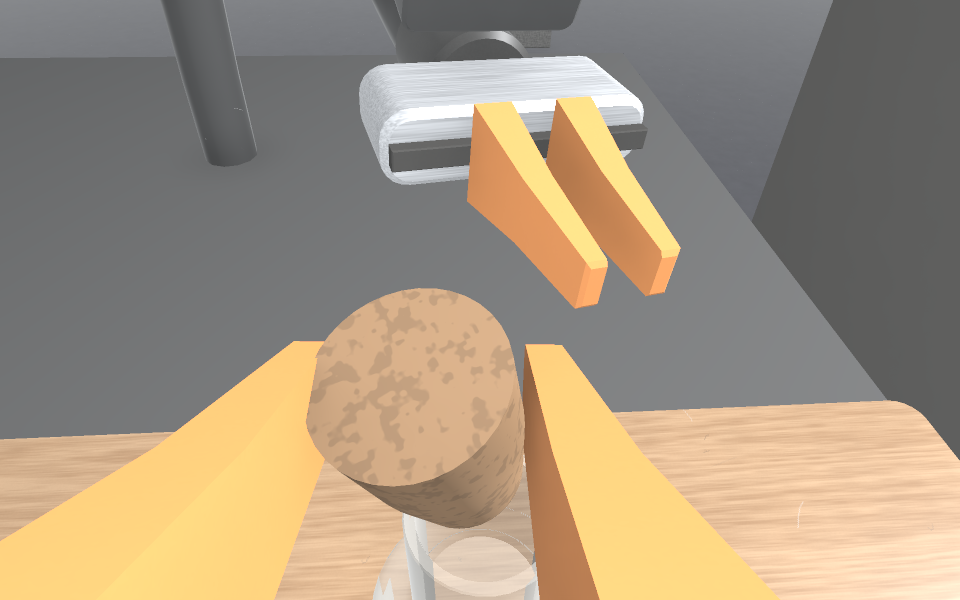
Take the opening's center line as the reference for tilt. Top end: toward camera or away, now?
toward
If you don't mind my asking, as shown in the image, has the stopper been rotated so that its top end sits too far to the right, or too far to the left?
Its top end sits 11.4° too far to the left.
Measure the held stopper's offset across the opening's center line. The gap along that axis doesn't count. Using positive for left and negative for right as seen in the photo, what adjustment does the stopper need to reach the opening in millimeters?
-5 mm
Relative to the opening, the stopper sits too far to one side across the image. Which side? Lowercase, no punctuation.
left
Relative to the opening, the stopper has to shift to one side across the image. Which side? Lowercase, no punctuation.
right
